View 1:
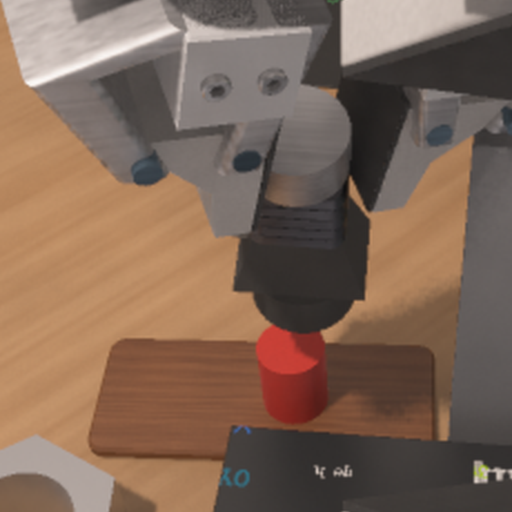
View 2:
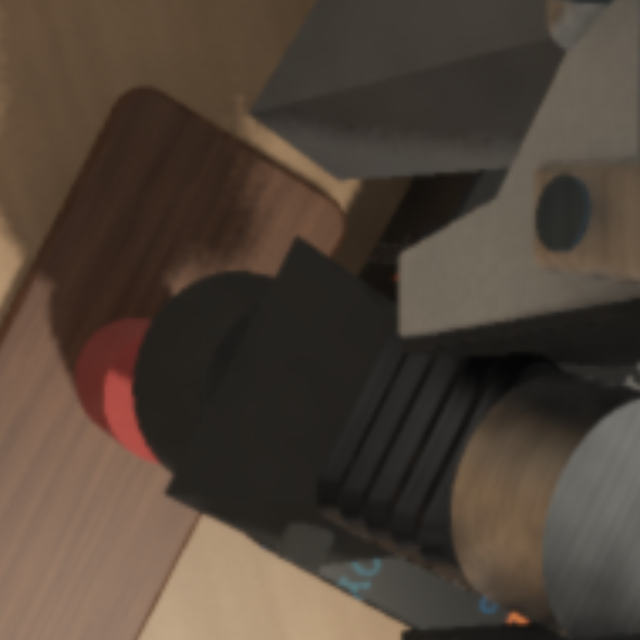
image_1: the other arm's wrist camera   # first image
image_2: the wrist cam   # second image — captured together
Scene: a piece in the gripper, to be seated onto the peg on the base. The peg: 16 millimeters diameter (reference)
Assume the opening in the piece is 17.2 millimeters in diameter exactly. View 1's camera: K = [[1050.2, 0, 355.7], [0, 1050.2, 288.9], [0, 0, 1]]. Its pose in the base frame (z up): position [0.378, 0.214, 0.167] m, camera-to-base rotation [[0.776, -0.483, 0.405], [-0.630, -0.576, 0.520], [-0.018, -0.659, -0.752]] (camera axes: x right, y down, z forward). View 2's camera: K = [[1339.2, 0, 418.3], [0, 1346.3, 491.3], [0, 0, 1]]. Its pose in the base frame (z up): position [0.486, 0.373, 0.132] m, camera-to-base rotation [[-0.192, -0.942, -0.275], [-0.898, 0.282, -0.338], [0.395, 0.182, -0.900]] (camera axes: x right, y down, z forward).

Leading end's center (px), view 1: [304, 286]
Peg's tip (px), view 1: [290, 346]
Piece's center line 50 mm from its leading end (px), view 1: [297, 156]
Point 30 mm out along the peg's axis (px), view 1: [281, 258]
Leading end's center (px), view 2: [232, 381]
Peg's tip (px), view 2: [171, 397]
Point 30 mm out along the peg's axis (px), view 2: [242, 434]
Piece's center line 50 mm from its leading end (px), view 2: [560, 498]
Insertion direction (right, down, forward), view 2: [-0.40, -0.18, 0.90]
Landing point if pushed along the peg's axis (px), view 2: [184, 362]
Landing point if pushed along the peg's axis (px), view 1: [309, 345]
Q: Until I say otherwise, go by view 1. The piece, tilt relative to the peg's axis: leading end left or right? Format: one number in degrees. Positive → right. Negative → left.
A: 0
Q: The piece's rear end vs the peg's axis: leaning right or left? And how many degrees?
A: 0°
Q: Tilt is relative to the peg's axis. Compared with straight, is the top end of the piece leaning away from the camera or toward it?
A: Toward
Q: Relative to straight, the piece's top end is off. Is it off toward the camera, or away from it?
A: toward
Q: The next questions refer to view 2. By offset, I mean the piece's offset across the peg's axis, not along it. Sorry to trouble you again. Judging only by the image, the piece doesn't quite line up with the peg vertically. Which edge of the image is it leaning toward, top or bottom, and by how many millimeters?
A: Top, 4 mm
